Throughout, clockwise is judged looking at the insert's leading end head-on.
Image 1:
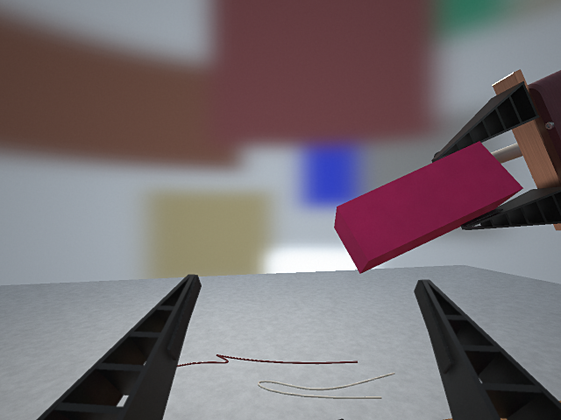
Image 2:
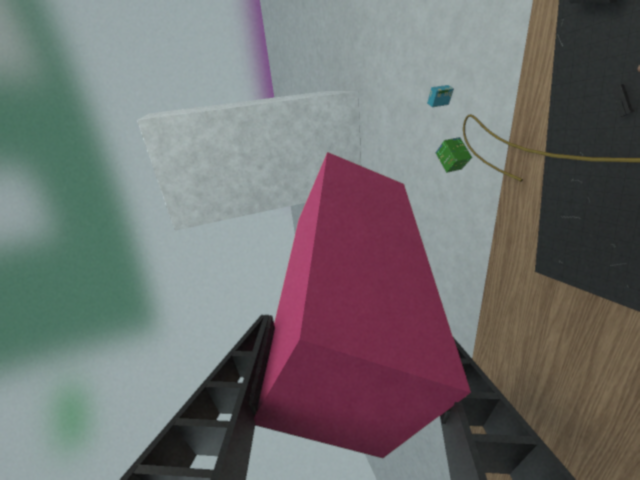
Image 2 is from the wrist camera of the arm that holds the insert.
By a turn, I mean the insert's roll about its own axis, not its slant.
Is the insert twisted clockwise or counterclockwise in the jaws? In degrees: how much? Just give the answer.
24° counterclockwise
